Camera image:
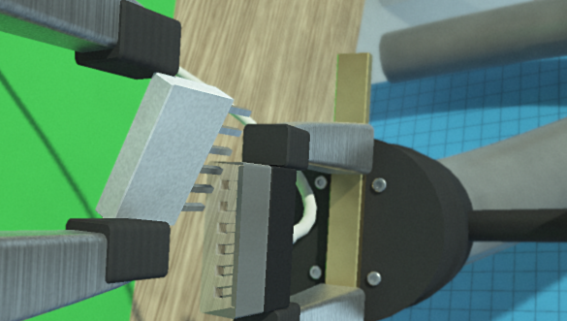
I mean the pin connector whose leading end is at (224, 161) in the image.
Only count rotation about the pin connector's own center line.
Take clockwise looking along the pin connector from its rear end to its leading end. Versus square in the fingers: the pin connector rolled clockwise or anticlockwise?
Clockwise
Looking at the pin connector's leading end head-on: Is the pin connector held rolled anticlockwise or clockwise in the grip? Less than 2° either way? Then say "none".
Anticlockwise
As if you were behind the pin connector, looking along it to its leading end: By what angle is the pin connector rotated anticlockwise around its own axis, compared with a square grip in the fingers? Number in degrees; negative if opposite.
-29
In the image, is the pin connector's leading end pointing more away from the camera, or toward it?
Away
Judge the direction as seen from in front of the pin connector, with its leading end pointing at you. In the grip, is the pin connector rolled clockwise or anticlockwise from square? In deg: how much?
29° anticlockwise
